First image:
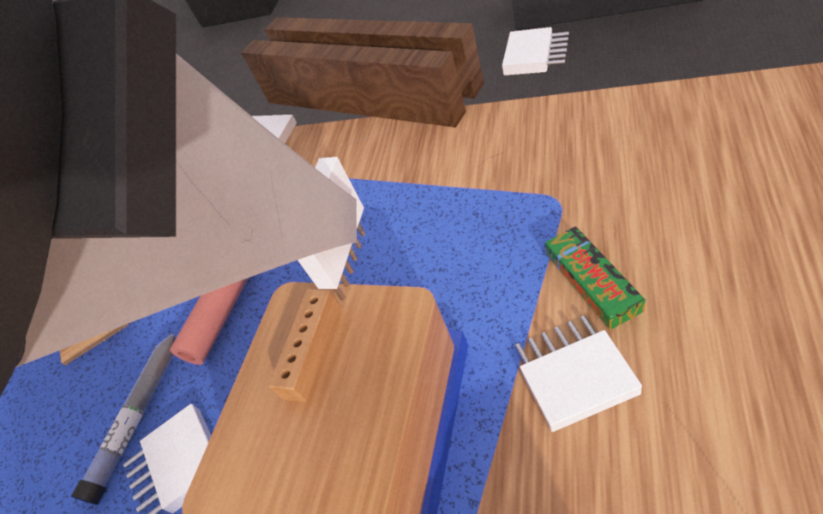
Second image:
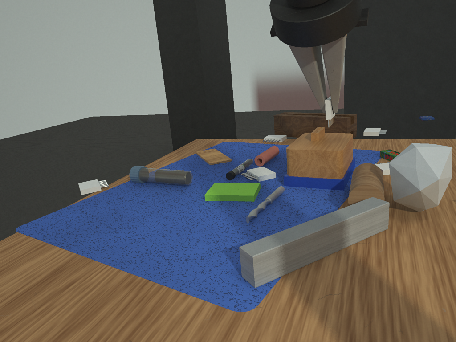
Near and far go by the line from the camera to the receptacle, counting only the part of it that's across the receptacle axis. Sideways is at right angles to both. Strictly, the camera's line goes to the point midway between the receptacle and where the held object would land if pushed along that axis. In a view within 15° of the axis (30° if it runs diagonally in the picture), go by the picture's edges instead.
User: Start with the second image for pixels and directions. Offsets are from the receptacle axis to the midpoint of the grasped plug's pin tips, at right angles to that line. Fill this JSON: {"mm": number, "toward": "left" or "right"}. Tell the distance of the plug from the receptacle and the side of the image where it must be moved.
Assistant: {"mm": 14.7, "toward": "left"}
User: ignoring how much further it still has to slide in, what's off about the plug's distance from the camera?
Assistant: it's too far
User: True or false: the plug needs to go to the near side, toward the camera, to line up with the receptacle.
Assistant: True
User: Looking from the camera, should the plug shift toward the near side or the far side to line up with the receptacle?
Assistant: Near side
